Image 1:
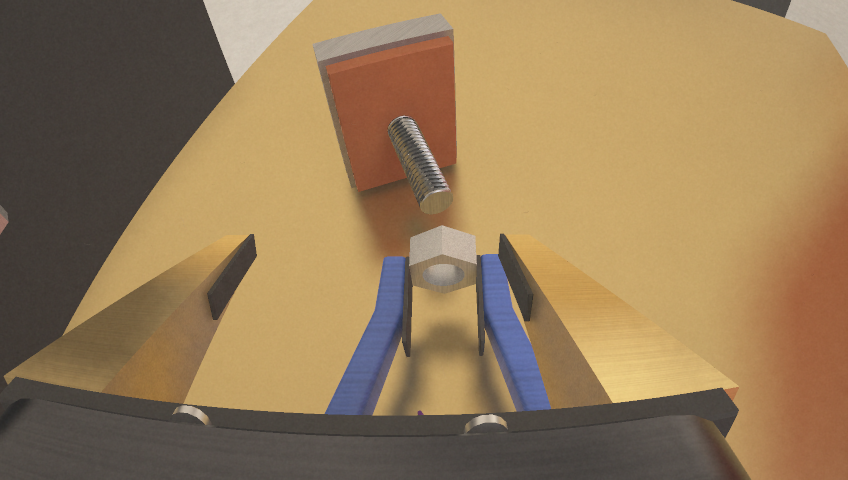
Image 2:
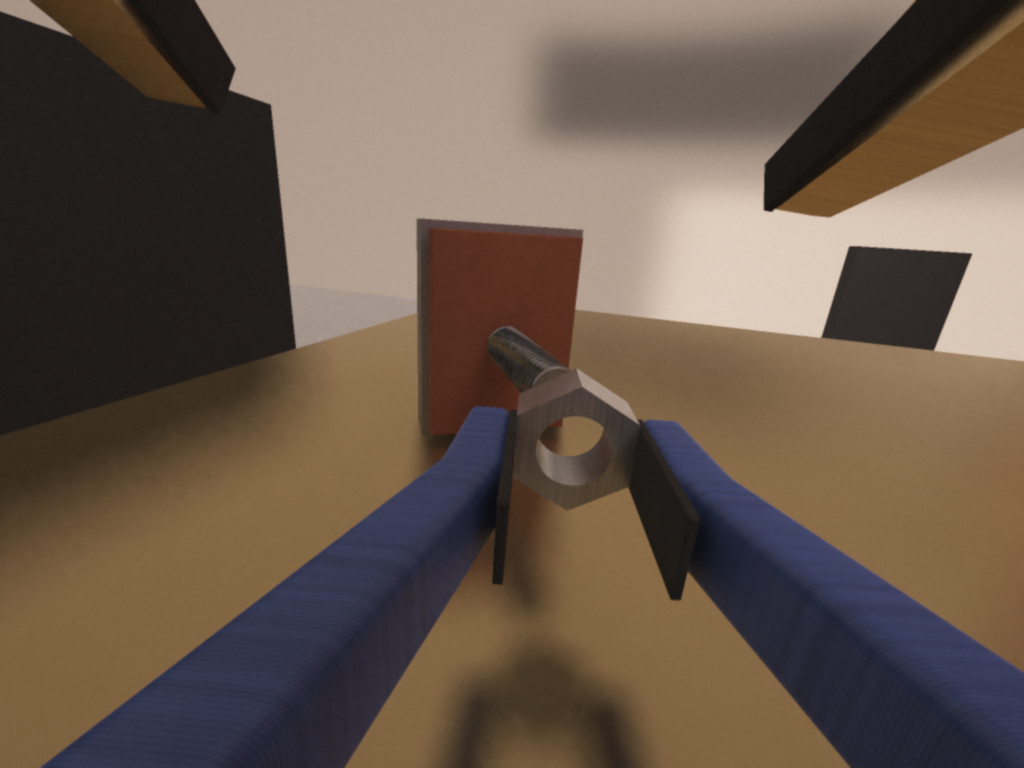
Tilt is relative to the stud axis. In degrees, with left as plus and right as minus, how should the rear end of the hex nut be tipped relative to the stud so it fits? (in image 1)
-19°

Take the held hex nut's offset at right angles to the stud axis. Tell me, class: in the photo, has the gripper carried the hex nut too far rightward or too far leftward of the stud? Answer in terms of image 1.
It has carried it too far leftward.
